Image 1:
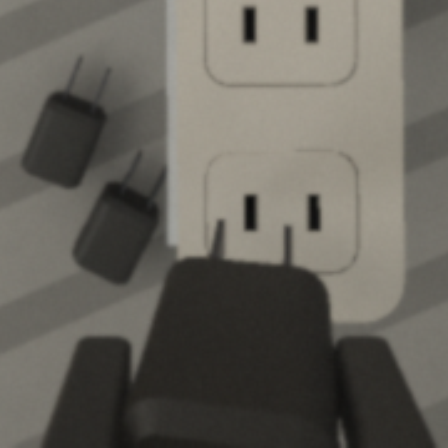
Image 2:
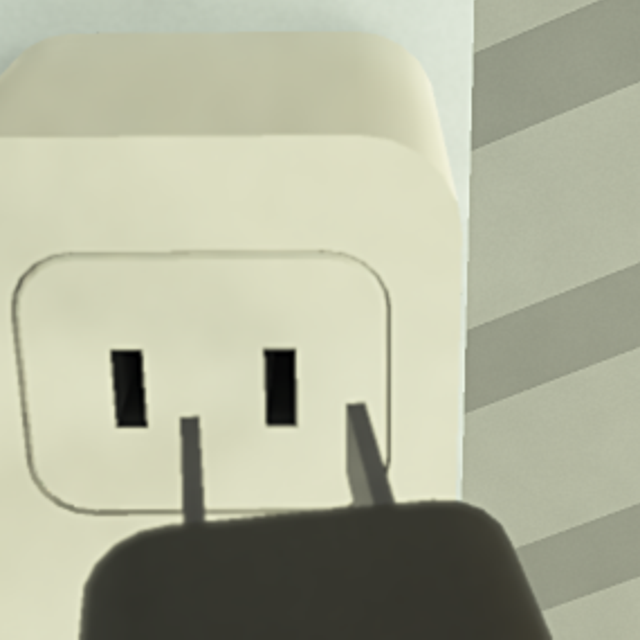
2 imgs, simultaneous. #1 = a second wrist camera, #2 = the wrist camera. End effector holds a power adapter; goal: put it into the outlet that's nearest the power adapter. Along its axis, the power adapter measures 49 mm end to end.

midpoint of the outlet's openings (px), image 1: (282, 213)
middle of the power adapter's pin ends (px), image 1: (254, 237)
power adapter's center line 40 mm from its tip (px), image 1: (233, 429)
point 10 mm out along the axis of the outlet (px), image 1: (289, 243)
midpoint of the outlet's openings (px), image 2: (204, 388)
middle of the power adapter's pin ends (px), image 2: (273, 442)
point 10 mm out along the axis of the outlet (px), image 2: (190, 459)
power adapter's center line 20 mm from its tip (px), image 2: (303, 628)
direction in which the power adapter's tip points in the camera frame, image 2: [-0.15, -0.31, 0.94]
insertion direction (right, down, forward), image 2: [0.00, -0.31, 0.95]
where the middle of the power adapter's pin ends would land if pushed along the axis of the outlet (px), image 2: (279, 387)
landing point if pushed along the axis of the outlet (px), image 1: (251, 213)
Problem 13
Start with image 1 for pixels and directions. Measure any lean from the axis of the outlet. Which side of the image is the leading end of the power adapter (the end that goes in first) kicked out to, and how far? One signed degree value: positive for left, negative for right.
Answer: -8°
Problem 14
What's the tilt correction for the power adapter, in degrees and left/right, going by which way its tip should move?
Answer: 8° left
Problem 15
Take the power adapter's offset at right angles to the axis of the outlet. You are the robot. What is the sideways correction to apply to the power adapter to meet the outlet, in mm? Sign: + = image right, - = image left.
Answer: +6 mm
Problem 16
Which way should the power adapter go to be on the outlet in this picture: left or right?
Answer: right
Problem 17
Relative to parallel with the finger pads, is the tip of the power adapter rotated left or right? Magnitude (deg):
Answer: right, 9°
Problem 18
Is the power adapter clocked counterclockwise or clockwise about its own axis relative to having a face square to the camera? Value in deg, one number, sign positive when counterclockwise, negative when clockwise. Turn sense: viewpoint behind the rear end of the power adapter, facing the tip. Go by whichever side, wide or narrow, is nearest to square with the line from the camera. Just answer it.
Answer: +6
